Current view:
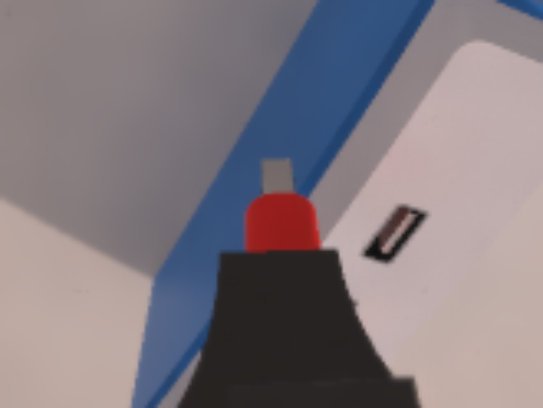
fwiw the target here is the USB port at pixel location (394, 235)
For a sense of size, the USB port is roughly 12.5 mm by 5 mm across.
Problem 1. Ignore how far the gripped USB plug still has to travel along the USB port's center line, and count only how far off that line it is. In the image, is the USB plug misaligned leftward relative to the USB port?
Yes
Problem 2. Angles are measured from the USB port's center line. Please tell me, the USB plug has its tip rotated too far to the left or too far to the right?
Too far to the left.
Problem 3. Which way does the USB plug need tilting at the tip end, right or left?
Right
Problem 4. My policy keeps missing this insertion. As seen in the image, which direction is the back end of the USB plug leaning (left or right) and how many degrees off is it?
Right, 4 degrees
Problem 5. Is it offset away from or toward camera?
Toward
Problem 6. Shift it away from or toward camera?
Away
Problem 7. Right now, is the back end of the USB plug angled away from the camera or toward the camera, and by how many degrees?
Toward the camera, 7 degrees
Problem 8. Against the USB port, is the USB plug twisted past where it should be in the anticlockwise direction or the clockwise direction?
anticlockwise
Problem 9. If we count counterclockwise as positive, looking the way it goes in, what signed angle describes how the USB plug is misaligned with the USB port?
26°
